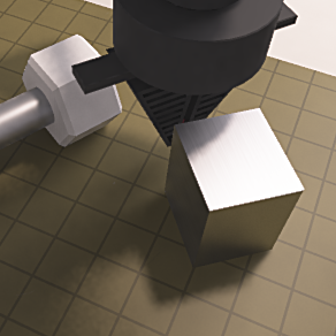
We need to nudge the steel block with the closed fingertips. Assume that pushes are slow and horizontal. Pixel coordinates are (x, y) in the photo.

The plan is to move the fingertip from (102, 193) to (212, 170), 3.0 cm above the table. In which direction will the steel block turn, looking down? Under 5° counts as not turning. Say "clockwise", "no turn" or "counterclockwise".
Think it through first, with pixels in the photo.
In the photo, it goes mostly right.
The center of mass is at (225, 190).
The push's line passes above the center of mass.
Pushing right, above the center of mass, turns it clockwise.
Answer: clockwise
